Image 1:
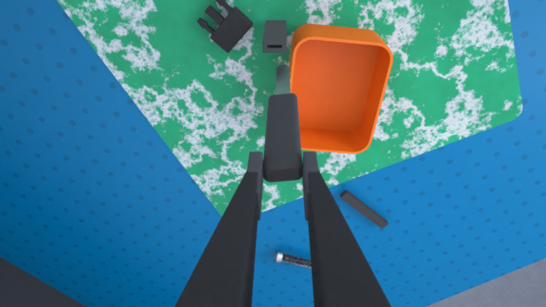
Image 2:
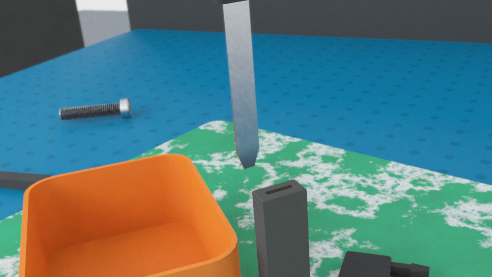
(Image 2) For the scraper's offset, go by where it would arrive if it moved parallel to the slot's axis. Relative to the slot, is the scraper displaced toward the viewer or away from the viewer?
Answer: Away from the viewer
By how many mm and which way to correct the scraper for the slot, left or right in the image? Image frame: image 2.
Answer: 11.8 mm right
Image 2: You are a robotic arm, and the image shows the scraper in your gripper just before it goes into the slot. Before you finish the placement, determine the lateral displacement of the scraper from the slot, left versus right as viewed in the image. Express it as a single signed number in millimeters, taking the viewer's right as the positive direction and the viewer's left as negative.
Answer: -11.8 mm
